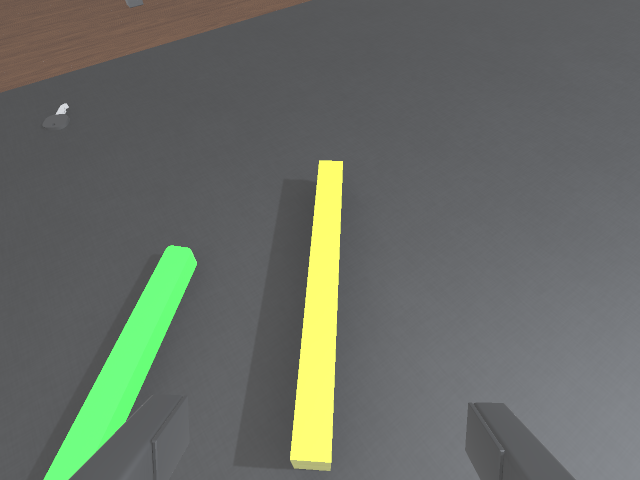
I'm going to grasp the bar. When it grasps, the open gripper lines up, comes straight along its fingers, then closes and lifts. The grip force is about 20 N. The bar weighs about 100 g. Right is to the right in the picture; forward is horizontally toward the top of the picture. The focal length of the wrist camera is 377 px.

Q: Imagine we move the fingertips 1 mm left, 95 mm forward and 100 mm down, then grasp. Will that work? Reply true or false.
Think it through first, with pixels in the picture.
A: Open fingertips: (268, 287) and (377, 289)
Their height above the table: 27 mm
Way in: clear.
The fingers overlap it by 10 mm from their tips.
Width at the pads: 18 mm
Once gripped, the pads press on it head-on.
Weight: about 100 g
Center of mass: (323, 283)
The pads can hold that.
Answer: true

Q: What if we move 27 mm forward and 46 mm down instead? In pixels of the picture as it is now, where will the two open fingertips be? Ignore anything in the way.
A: (238, 370) and (412, 374)

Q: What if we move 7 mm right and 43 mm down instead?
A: (247, 449) and (449, 455)

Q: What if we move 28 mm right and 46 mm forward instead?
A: (310, 259) and (522, 262)
